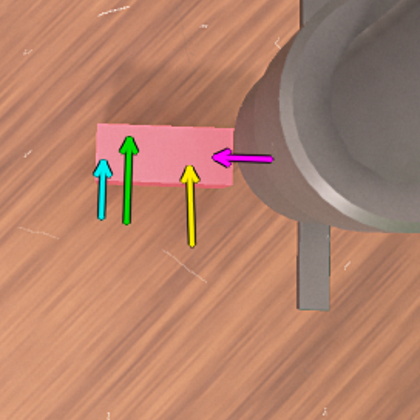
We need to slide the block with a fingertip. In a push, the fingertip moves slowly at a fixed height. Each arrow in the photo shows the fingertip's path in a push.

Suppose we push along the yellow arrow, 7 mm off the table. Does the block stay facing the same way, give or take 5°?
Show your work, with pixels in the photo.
The push goes from [192, 244] to [189, 168].
In the photo, it goes mostly up.
The center of mass is at [161, 157].
The push's line passes right of the center of mass.
Pushing up, right of the center of mass, turns it counterclockwise.
Answer: No.
